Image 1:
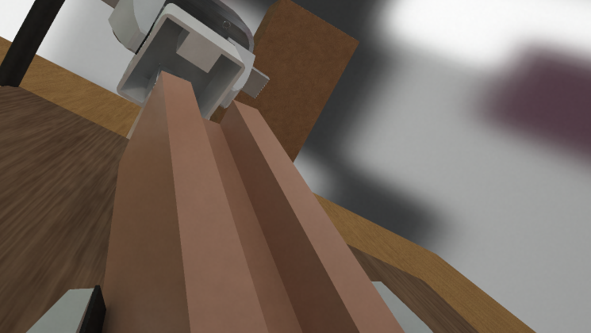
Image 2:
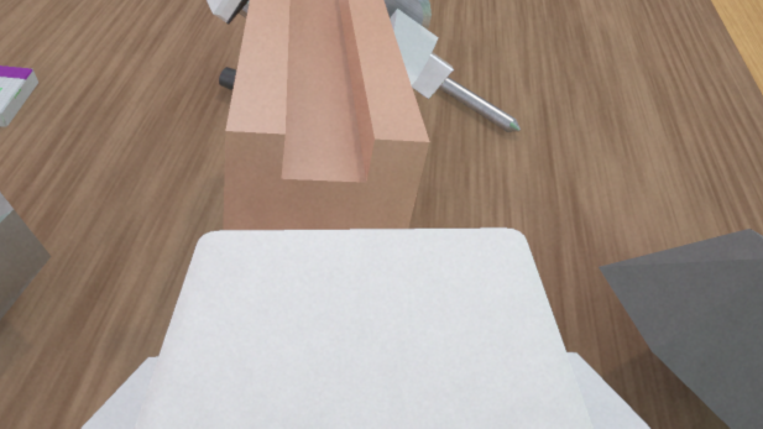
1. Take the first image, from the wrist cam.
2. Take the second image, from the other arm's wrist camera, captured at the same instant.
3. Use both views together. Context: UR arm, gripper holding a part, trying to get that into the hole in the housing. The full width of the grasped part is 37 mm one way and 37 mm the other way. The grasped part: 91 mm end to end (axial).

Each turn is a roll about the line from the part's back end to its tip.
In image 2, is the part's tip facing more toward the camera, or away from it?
Toward
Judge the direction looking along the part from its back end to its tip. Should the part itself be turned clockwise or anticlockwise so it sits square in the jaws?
Anticlockwise
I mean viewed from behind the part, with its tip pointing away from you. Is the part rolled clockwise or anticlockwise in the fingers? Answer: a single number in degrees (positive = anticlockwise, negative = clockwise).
-27.7
